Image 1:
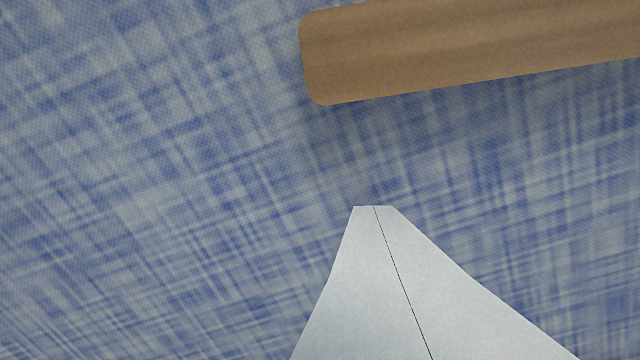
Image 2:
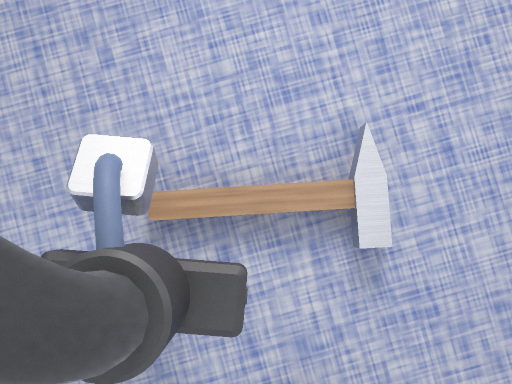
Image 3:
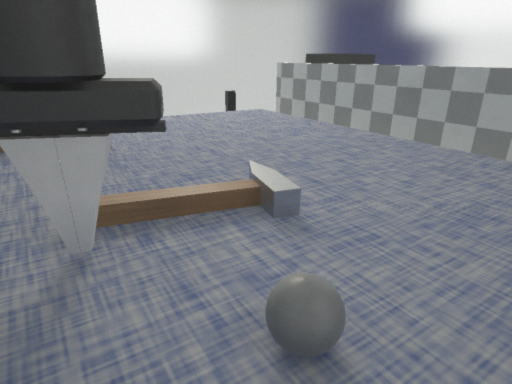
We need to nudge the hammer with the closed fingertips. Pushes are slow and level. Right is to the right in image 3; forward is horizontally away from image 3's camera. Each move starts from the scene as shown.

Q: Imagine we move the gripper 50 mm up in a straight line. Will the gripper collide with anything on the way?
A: No

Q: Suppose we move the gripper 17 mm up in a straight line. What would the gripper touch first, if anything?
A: Nothing

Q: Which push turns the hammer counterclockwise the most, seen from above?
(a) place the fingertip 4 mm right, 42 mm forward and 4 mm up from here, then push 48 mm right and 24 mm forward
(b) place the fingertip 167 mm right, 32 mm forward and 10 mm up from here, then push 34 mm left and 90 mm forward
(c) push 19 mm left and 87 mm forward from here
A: (b)

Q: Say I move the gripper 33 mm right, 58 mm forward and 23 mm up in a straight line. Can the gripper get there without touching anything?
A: Yes.

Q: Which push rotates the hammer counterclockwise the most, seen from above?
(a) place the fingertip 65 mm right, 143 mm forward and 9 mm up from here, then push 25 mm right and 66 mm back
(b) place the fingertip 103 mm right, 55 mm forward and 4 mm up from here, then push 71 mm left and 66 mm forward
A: (a)
